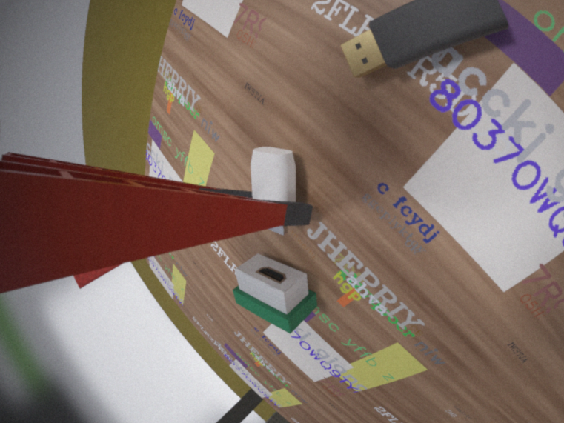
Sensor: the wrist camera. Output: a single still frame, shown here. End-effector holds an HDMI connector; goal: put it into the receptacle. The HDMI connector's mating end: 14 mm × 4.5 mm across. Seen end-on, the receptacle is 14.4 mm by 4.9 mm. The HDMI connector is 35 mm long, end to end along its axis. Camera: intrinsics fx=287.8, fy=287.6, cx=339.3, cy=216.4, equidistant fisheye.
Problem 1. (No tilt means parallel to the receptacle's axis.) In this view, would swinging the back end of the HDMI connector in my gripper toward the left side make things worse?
No
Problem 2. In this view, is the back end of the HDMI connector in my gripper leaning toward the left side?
No
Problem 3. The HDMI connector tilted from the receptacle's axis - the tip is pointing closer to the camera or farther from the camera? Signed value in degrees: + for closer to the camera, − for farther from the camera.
0
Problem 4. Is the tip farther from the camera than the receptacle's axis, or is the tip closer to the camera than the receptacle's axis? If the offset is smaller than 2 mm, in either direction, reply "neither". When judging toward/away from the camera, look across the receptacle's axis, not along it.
neither
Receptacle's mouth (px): (272, 274)
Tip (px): (274, 229)
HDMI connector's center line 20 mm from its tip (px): (273, 186)
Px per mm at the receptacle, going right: 2.1
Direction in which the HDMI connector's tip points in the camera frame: [-0.05, 0.90, 0.43]
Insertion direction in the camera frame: [0.00, 0.90, 0.45]
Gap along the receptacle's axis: 23.5 mm
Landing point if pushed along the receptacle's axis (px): (280, 271)
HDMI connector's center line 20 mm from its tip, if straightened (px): (270, 186)
